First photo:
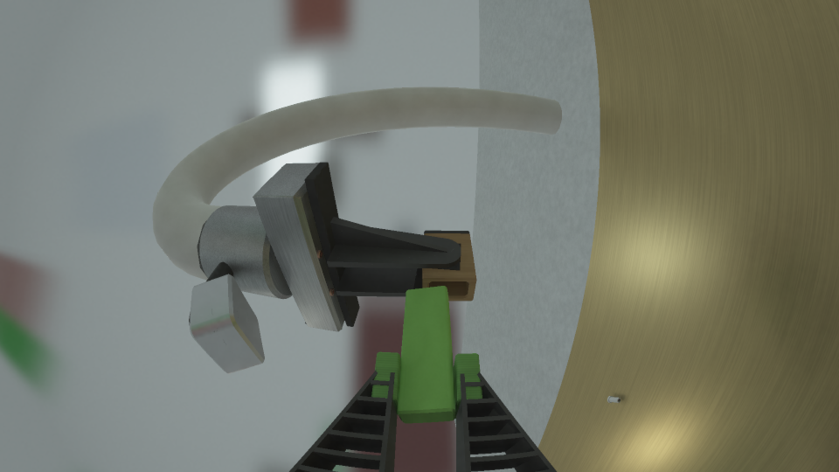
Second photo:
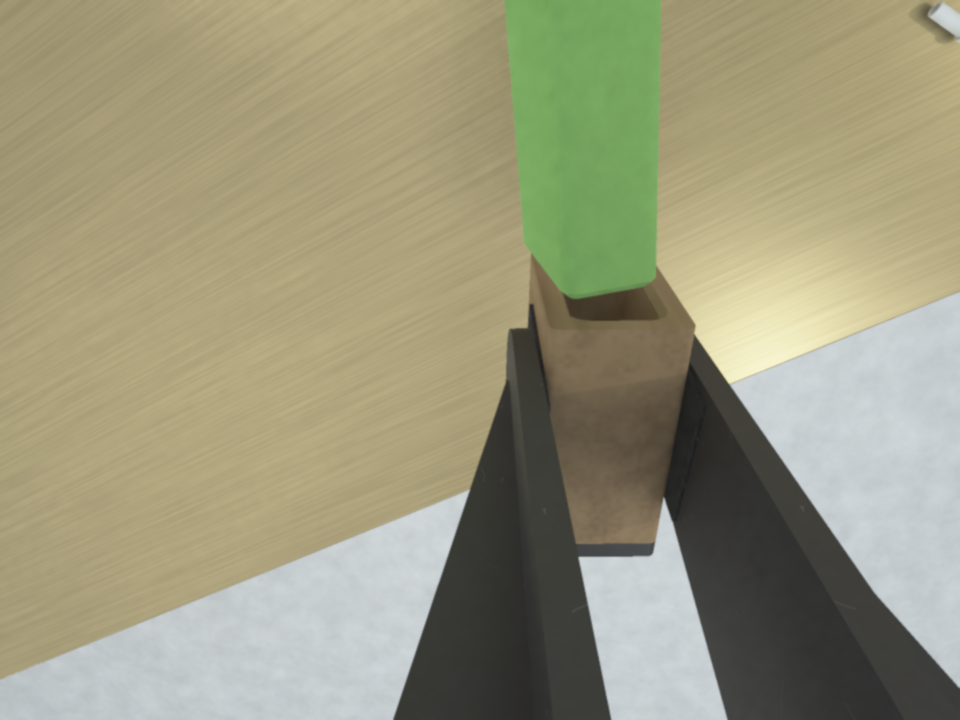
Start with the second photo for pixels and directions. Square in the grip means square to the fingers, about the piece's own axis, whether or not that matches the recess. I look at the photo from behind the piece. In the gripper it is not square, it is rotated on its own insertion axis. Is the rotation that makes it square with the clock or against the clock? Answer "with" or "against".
with
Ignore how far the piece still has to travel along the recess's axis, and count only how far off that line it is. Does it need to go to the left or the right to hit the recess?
right
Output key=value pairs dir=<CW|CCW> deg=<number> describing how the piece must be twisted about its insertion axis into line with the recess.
dir=CW deg=9
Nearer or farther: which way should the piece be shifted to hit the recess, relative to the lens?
Farther
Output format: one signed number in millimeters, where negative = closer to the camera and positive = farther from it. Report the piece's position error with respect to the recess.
-13
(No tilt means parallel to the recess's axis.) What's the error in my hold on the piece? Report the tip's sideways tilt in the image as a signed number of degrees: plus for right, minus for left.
7°
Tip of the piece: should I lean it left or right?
Left.
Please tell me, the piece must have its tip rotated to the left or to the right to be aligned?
To the left.
